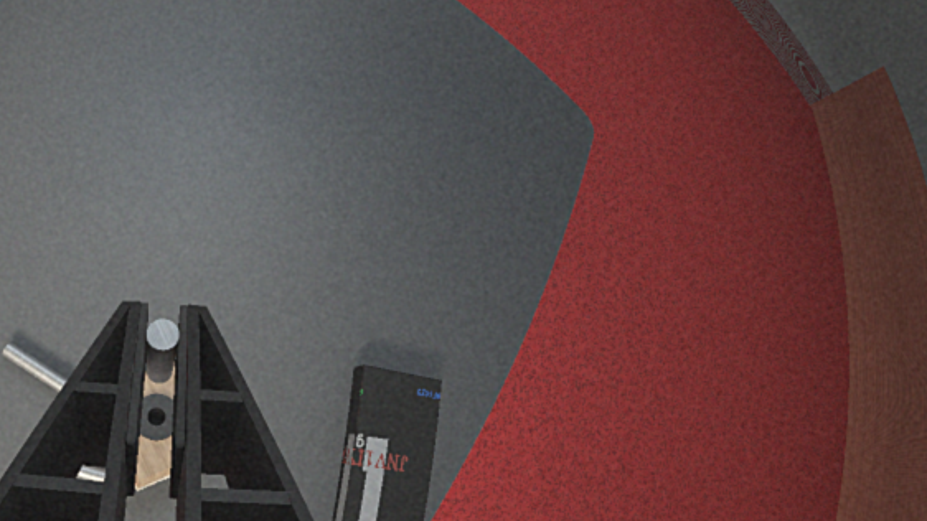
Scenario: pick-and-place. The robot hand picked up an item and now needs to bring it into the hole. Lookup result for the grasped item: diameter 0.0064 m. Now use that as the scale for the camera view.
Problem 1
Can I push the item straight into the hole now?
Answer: Yes. It's lined up and straight, so slide it straight in.

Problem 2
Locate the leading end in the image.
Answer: [159, 371]

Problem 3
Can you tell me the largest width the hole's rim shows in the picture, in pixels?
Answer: 19

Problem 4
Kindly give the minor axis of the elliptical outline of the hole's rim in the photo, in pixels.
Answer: 18

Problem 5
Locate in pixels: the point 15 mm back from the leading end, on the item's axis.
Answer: [161, 354]

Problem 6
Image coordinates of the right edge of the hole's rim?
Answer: [165, 416]

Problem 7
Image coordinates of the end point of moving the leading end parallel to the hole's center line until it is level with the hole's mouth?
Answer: [156, 416]

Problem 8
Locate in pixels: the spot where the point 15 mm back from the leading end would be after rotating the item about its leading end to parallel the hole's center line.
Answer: [160, 354]
